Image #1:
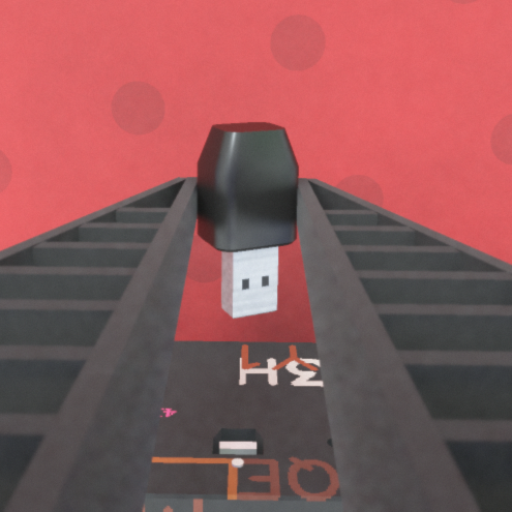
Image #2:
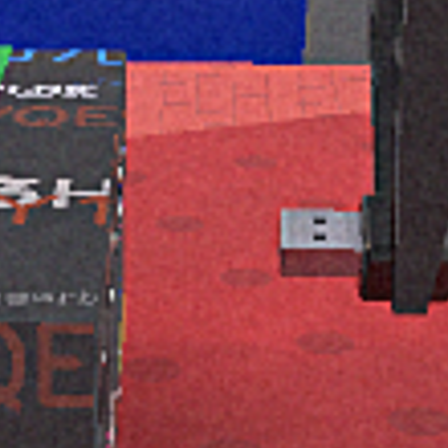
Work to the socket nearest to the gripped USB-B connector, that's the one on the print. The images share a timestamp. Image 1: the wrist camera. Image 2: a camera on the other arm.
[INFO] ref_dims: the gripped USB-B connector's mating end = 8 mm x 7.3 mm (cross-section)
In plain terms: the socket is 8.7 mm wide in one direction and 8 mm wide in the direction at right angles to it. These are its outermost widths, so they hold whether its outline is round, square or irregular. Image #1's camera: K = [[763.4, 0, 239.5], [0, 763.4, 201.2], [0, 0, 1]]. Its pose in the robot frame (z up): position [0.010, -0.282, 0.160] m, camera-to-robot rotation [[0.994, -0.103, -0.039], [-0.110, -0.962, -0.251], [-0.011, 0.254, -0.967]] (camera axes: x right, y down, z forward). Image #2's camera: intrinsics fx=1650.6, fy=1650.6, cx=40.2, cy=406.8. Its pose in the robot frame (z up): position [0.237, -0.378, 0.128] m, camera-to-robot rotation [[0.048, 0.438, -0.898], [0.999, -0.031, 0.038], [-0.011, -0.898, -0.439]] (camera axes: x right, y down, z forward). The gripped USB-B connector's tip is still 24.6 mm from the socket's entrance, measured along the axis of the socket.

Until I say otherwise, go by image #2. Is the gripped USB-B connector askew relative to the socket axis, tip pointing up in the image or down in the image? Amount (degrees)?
0.0 degrees

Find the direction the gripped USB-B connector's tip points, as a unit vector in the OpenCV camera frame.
[-1.00, -0.02, 0.07]

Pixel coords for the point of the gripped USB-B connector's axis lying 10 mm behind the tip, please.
[346, 247]

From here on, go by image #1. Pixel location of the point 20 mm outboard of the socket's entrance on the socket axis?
[239, 335]

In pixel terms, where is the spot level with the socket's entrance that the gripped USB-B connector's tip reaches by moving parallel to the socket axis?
[243, 438]

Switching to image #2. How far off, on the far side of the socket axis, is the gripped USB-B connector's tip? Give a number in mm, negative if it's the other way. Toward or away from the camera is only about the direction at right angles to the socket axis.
-0.6

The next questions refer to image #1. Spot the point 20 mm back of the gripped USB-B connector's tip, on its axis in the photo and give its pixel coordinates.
[247, 191]

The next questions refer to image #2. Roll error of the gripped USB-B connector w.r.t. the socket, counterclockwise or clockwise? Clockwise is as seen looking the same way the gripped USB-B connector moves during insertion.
counterclockwise

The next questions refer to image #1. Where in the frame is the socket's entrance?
[238, 441]

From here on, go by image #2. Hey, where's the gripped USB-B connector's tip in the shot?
[279, 246]

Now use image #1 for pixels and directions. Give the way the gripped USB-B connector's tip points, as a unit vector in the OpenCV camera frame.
[-0.01, 0.97, 0.25]

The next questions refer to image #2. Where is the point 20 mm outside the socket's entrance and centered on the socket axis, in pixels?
[248, 237]

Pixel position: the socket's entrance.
[117, 235]

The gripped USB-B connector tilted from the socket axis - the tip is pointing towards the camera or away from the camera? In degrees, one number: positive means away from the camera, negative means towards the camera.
0.1

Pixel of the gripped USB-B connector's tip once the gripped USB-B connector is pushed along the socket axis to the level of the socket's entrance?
[116, 243]

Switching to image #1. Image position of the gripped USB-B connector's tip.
[245, 307]
